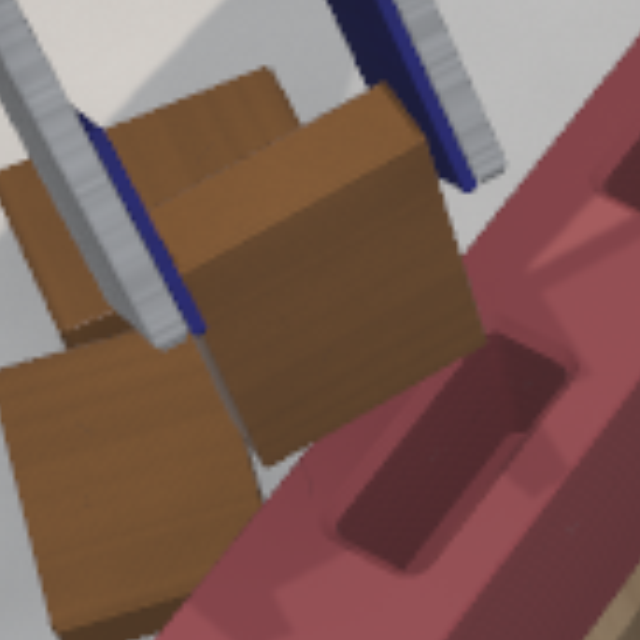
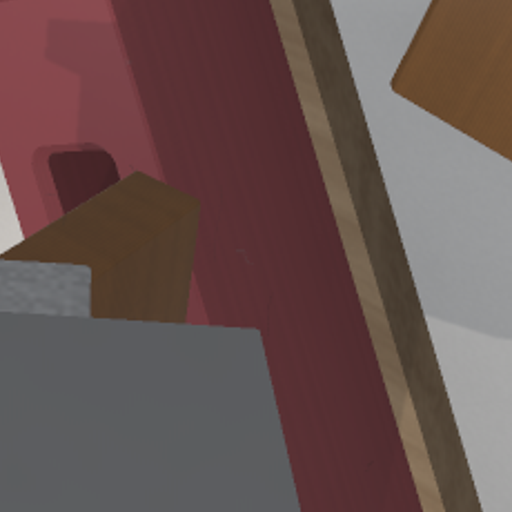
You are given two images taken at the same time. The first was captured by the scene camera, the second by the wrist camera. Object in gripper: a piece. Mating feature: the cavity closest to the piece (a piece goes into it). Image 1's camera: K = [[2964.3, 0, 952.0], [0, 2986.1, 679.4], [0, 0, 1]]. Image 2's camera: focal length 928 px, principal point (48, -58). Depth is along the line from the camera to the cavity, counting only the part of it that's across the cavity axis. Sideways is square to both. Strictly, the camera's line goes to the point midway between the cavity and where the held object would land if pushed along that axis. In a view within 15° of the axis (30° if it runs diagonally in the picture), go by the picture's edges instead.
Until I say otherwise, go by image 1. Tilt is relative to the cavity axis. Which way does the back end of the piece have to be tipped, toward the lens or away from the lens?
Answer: Away from the lens

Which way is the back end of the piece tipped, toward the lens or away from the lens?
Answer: Toward the lens

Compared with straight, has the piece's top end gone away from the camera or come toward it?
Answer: Toward

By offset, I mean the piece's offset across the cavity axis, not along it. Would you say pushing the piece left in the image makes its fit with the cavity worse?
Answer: Yes

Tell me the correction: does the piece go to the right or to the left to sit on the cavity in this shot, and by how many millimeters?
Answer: To the right, 7.4 millimeters

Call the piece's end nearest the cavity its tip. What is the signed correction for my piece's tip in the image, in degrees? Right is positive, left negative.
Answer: -2.0°

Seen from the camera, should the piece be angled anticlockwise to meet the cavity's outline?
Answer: Yes

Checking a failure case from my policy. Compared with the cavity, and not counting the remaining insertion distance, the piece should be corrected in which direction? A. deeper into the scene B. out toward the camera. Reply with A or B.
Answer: B

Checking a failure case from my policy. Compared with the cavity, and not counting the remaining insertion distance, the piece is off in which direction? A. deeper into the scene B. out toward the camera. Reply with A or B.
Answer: A

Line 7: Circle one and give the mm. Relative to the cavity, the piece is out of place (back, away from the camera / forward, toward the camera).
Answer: Back, away from the camera, 7.9 mm
